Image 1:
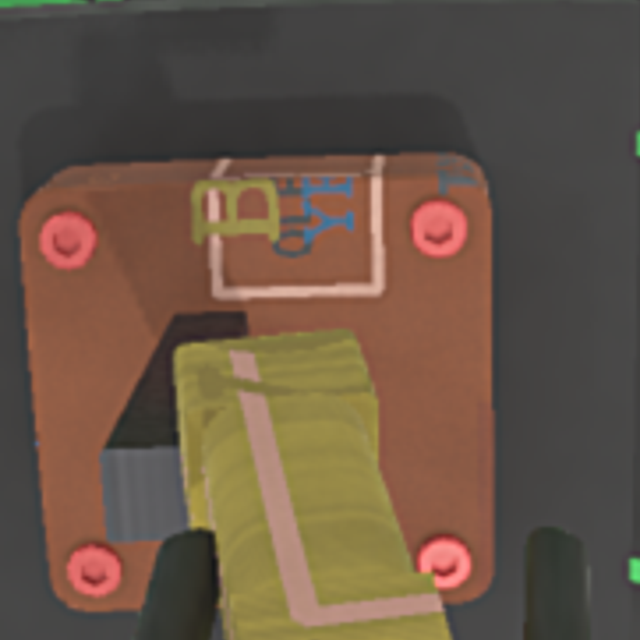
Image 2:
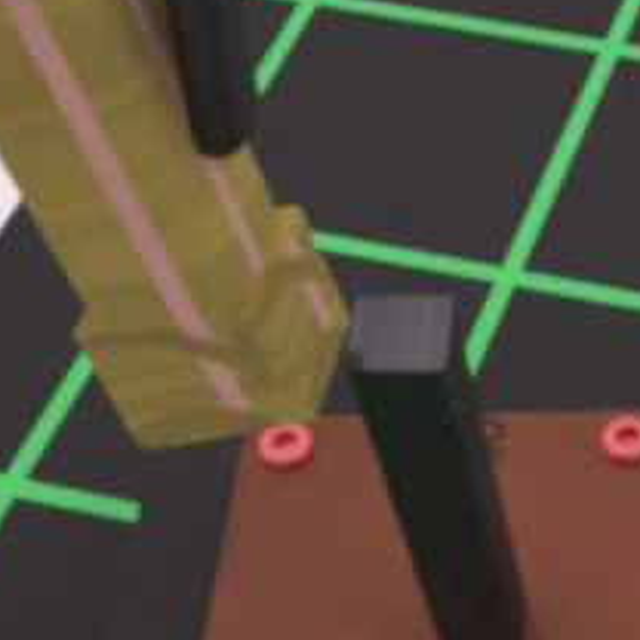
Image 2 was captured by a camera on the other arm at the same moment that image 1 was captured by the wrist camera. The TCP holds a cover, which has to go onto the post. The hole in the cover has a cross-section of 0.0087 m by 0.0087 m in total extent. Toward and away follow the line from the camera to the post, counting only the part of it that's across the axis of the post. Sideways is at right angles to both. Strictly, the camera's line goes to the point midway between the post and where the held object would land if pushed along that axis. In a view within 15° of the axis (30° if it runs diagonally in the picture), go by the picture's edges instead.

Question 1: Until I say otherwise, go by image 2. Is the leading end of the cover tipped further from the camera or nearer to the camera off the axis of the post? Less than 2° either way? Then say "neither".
nearer
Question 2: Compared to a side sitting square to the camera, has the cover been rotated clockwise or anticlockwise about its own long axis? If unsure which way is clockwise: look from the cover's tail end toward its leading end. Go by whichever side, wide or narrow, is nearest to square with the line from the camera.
clockwise
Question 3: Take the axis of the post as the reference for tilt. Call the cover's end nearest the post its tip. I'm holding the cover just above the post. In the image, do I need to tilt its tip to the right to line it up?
No
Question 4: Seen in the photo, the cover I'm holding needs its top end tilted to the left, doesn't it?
No
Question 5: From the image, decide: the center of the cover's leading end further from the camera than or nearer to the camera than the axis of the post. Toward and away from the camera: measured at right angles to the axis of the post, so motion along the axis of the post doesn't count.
nearer
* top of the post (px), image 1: [150, 495]
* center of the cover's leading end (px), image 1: [268, 413]
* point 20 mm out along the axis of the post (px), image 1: [114, 586]
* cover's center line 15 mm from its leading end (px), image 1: [293, 517]
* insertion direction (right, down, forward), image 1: [-0.05, -0.40, 0.91]
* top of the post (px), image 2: [399, 332]
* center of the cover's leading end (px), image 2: [248, 382]
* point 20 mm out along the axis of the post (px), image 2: [345, 145]
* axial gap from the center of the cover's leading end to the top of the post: 3.0 mm
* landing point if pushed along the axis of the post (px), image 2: [258, 406]
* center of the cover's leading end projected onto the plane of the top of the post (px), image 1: [271, 402]
